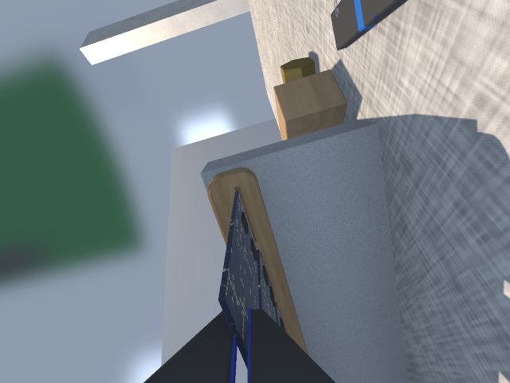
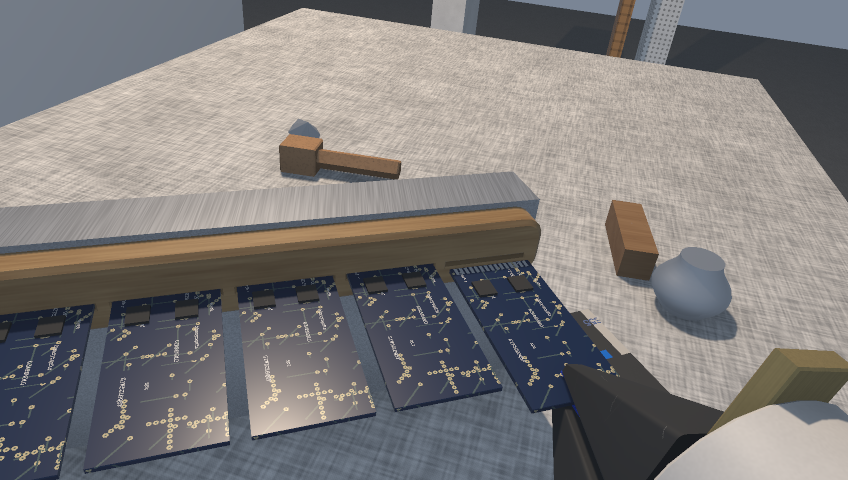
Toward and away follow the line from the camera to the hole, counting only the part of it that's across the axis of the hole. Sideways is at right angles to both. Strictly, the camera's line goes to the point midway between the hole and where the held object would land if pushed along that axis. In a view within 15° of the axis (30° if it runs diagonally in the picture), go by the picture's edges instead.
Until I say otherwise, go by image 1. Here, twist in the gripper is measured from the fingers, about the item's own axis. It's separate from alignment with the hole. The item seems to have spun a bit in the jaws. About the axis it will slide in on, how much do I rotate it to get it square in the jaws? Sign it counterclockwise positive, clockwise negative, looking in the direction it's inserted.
-15°

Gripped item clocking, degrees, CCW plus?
+15°
